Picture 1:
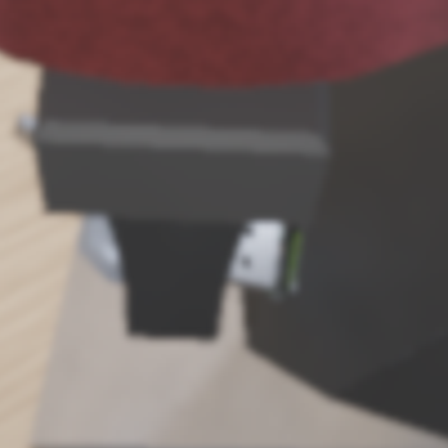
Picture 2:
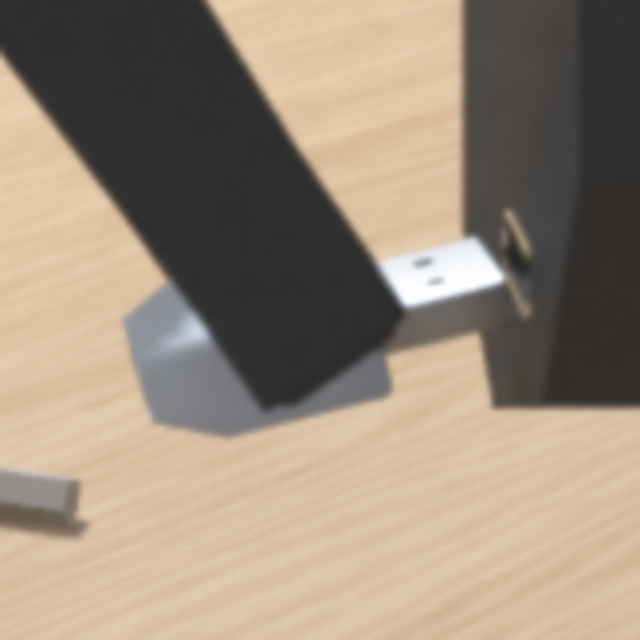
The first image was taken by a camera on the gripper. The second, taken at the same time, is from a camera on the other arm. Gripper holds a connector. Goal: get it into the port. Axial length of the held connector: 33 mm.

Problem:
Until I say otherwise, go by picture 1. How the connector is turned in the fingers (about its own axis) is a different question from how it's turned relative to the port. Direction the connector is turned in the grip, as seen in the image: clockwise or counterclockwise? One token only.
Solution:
clockwise
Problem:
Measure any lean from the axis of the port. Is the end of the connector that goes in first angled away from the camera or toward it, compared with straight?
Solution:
toward
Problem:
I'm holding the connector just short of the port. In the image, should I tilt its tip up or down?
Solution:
Down
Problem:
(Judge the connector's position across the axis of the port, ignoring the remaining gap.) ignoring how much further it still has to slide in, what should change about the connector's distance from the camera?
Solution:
make it closer
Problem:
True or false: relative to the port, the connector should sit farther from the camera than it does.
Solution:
False
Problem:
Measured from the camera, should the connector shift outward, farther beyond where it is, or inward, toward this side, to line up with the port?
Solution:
Inward
